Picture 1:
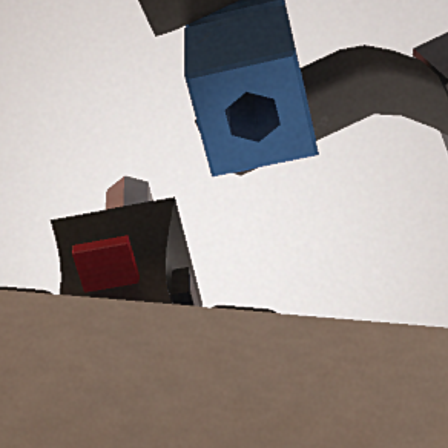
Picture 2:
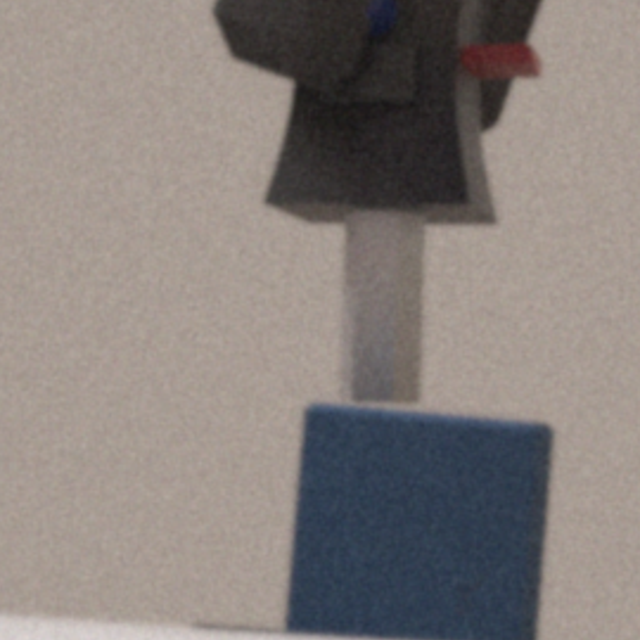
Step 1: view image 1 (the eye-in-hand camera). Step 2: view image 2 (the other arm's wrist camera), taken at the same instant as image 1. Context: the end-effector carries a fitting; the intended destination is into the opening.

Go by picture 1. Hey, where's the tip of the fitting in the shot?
[130, 194]
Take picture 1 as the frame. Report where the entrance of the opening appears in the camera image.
[252, 117]
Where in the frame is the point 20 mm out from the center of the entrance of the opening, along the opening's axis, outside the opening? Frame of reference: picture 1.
[265, 230]
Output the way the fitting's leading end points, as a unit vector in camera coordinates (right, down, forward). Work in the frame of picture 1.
[0.04, -0.47, 0.88]
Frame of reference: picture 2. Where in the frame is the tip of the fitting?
[379, 403]
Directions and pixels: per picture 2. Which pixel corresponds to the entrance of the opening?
[435, 412]
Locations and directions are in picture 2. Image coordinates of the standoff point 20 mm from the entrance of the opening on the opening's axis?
[469, 22]
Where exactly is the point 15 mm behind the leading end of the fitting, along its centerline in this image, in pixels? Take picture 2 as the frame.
[387, 148]
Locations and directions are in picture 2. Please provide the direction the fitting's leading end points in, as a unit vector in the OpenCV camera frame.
[-0.03, 1.00, -0.05]
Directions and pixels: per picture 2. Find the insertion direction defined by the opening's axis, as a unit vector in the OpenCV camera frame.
[-0.09, 0.99, -0.06]
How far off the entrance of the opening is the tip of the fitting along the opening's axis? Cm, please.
0.0 cm
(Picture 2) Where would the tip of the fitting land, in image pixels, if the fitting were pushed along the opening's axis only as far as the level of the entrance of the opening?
[379, 407]
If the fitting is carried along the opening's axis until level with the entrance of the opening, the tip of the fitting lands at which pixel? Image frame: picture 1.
[130, 193]
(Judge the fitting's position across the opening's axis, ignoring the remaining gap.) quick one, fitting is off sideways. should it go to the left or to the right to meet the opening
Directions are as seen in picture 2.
to the right
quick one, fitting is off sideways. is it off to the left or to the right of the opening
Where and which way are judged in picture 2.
to the left
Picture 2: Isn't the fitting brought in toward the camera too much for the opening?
No
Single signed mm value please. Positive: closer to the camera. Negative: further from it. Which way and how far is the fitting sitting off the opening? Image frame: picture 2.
-14
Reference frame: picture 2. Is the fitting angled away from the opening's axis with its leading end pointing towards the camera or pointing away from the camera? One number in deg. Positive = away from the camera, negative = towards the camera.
+0.3
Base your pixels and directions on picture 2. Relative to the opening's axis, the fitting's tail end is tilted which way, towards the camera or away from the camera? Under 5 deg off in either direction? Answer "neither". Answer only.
neither
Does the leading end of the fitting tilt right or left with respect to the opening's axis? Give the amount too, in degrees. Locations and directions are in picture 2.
3.2 deg right
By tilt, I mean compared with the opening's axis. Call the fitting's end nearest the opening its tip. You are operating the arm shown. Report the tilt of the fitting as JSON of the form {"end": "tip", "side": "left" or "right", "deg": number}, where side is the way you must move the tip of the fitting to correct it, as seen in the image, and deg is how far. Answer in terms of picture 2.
{"end": "tip", "side": "left", "deg": 3.2}
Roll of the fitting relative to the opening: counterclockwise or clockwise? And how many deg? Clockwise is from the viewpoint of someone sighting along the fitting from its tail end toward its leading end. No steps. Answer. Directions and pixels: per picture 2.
1.7 deg clockwise
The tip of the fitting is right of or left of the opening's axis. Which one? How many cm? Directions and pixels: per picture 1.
1.2 cm left
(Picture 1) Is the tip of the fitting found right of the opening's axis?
no
